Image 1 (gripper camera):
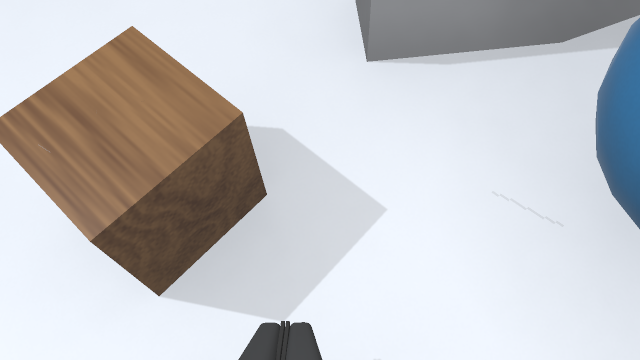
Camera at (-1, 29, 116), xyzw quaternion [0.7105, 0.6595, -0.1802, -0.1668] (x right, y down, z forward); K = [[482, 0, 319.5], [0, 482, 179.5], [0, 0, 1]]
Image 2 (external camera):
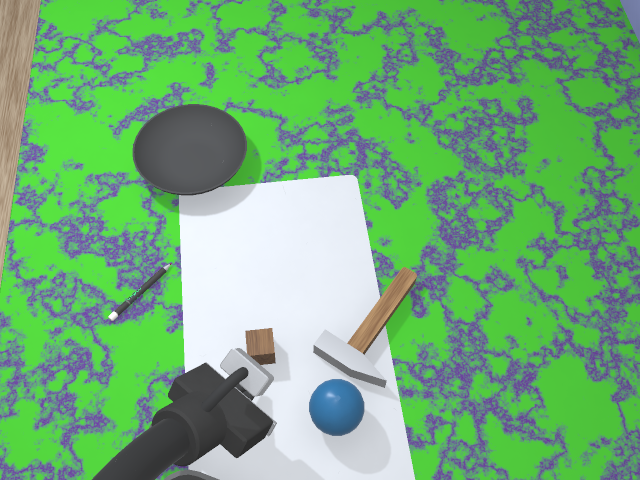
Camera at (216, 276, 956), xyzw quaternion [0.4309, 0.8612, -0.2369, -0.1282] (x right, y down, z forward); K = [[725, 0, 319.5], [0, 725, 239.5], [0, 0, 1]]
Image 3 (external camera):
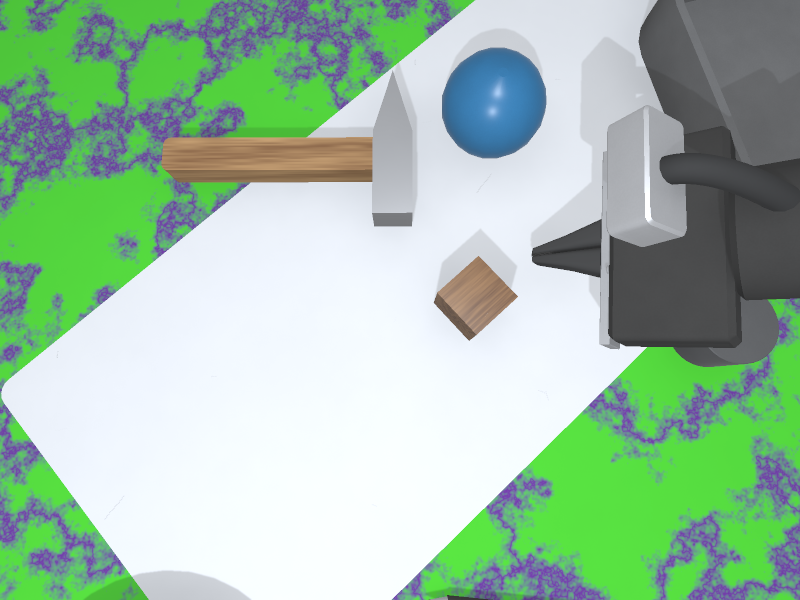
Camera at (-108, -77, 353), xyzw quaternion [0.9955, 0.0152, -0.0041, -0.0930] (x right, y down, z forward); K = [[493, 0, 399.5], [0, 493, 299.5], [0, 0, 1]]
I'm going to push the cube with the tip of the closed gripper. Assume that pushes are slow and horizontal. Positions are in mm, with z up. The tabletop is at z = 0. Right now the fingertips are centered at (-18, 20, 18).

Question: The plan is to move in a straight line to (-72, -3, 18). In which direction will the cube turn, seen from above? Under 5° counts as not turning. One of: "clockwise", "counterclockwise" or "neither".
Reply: counterclockwise

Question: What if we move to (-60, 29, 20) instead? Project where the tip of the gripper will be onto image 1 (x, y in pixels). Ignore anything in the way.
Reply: (316, 154)

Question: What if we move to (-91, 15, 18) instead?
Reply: (257, 64)

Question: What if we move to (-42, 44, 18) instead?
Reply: (393, 221)
